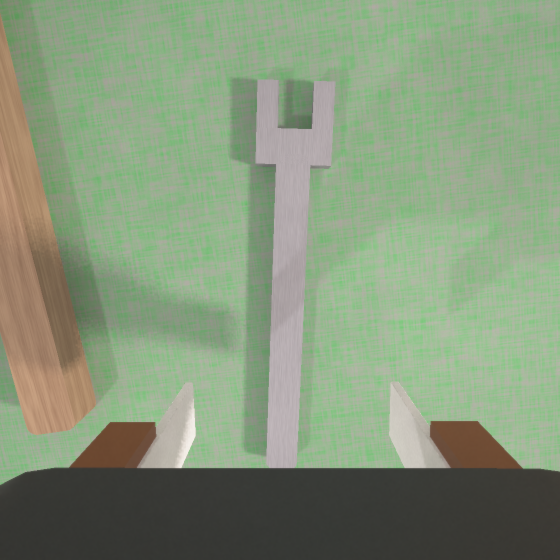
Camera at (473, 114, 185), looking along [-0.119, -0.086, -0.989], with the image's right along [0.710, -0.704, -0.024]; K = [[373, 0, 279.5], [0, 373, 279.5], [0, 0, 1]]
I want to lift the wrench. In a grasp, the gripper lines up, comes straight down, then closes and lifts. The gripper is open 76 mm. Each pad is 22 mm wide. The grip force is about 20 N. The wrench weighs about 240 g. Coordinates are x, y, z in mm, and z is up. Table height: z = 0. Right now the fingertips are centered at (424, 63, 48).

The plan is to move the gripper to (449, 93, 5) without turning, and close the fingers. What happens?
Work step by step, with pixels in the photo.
Open fingertips: (206, 290) and (362, 288)
Their height above the table: 5 mm
Way in: clear.
The fingers overlap it by 4 mm from their tips.
Width at the pads: 16 mm
Once gripped, the pads press on it head-on.
Weight: about 240 g
Center of mass: (288, 270), 9 mm horizontally from the middle of where it's gripped
The pads can hold that.
Answer: It's held firmly, and lifts cleanly.
